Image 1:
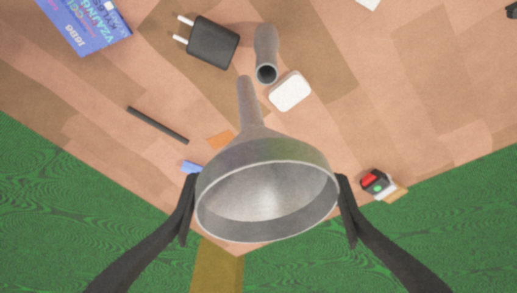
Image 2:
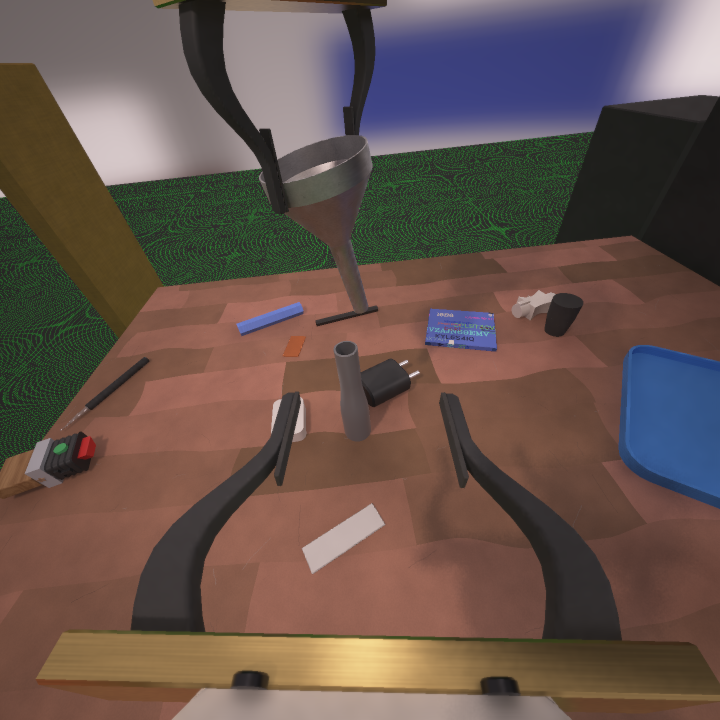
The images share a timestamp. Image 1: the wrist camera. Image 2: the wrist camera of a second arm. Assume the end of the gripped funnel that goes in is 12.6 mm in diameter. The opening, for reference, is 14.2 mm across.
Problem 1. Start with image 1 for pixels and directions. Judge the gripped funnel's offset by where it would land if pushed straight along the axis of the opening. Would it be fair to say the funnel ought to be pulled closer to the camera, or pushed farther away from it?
pushed
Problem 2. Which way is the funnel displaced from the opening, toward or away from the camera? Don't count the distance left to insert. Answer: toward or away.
toward
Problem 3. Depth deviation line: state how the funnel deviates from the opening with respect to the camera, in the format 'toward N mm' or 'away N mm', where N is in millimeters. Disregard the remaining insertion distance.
toward 5 mm
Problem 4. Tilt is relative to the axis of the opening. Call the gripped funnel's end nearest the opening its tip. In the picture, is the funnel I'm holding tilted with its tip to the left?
Yes
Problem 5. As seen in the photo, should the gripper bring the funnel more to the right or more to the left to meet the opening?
It should bring it more to the right.
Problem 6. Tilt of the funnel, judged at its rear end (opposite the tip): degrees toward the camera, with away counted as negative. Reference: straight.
-5.4°
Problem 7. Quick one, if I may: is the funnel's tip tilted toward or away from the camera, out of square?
Toward
